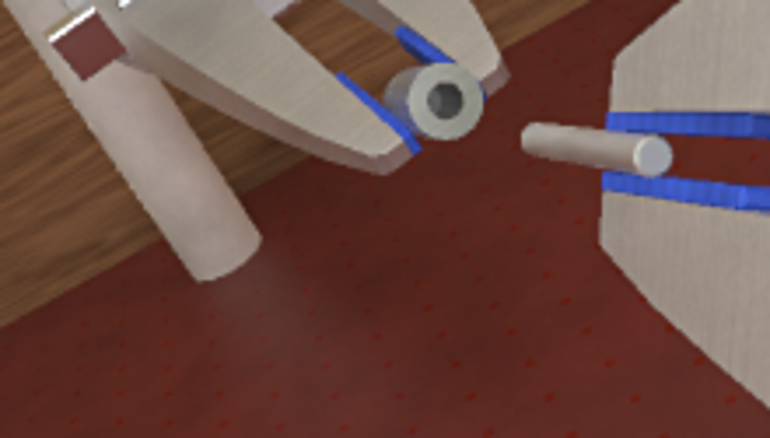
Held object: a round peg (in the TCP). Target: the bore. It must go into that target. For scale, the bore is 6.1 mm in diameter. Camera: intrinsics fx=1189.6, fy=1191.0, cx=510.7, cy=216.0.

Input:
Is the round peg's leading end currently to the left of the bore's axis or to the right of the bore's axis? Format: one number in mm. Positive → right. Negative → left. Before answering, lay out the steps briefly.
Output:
Tip at (535, 139), bore at (446, 101)
Gap along the axis ≈ 39.6 mm
Pushed straight in, it lands at (464, 134)
Its miss has a component of 18.0 px right
Scale that way ≈ 5.89 px/mm
Offset = 18.0 / 5.89 = 3.1 mm
Answer: 3.1
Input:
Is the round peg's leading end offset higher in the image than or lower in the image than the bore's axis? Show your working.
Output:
Tip at (535, 139), bore at (446, 101)
Gap along the axis ≈ 39.6 mm
Pushed straight in, it lands at (464, 134)
Its miss has a component of 33.4 px toward the bottom of the picture
Scale that way ≈ 6.07 px/mm
Offset = 33.4 / 6.07 = 5.5 mm
Answer: lower
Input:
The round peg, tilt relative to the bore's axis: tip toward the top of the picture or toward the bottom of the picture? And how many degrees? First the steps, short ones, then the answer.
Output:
Tip at (535, 139)
30 mm back along its center line: (617, 151)
If it were straight, that would be at (616, 145)
The difference has a component of 6.3 px toward the bottom of the picture
At about 9.11 px/mm, that's 6.3 / 9.11 = 0.7 mm
Its back end leans asin(0.7 / 30) = 1° that way, so its tip points toward the top of the picture
Answer: up, 1°
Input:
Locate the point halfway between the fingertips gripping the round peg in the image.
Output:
(621, 152)
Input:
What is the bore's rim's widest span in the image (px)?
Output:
37 px
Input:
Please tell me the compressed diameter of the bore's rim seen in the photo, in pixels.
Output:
35 px
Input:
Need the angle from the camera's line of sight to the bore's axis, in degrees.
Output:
13°
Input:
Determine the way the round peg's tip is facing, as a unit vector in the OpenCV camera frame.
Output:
[-0.28, -0.11, 0.95]
